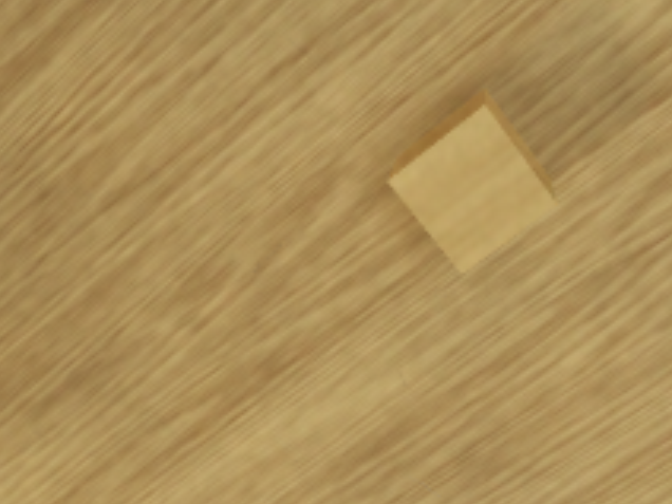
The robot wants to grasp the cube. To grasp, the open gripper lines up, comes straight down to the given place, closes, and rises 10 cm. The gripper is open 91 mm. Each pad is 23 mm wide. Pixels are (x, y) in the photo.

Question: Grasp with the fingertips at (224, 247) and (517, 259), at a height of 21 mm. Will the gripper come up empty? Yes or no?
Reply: Yes
